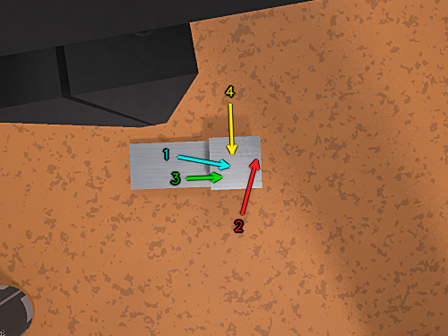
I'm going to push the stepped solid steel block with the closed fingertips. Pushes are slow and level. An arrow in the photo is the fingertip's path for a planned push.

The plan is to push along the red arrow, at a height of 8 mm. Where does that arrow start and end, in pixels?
From (242, 214) to (256, 160)

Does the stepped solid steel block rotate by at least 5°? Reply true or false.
true
